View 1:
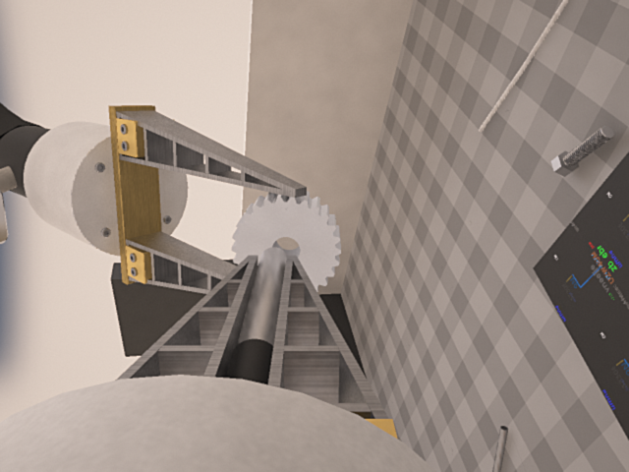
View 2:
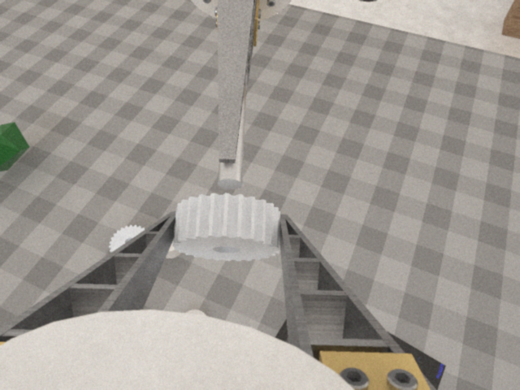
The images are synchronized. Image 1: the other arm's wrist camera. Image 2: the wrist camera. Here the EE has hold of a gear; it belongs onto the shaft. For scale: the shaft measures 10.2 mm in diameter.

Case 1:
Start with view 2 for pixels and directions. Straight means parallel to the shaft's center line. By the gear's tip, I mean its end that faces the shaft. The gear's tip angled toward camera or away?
toward

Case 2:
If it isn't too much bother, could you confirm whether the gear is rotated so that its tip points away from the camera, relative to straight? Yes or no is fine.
No

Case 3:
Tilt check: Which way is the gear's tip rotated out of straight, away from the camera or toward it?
The tip is rotated 3° toward the camera.

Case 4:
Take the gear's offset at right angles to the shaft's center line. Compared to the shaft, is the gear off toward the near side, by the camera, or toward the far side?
Toward the far side, 3.9 mm.
